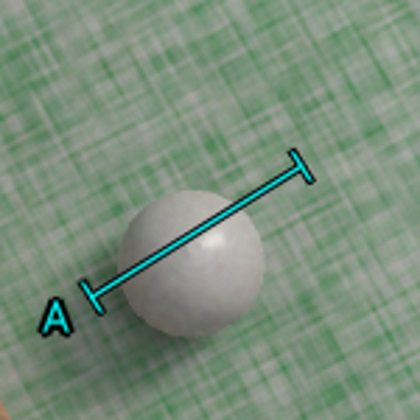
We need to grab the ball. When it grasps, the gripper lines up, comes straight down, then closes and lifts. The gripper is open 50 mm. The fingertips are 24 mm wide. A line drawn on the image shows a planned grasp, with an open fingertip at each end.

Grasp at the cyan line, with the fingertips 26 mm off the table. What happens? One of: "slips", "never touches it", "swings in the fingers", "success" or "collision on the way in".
slips
